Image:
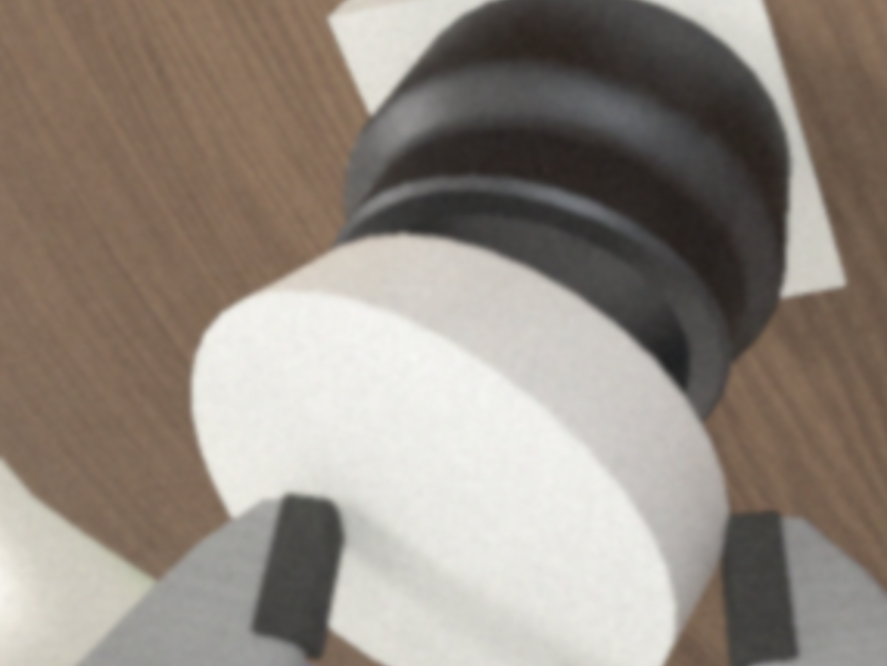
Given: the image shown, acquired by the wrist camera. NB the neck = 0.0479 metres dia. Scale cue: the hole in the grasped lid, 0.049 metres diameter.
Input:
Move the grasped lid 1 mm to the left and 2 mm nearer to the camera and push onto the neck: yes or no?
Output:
No. Swing the grasped lid's rear end 16 deg to the right and 8 deg further from the camera, pivoting on its leading end. Then make that move, and guide it straight on.
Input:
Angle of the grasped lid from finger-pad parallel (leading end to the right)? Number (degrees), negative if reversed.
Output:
24
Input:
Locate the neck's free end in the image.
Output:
(517, 346)
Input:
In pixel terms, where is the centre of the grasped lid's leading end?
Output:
(478, 456)
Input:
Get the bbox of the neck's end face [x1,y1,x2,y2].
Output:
[331, 189, 720, 465]
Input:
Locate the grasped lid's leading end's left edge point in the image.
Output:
(283, 321)
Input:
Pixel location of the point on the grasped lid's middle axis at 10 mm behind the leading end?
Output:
(424, 508)
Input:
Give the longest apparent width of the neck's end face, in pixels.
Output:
404 px
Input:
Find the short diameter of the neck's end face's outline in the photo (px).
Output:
255 px
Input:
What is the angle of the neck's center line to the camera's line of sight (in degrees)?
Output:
49 deg
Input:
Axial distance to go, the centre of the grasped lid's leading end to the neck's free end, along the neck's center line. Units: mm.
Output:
16 mm
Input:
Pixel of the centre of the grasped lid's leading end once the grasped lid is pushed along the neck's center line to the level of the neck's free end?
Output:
(518, 357)
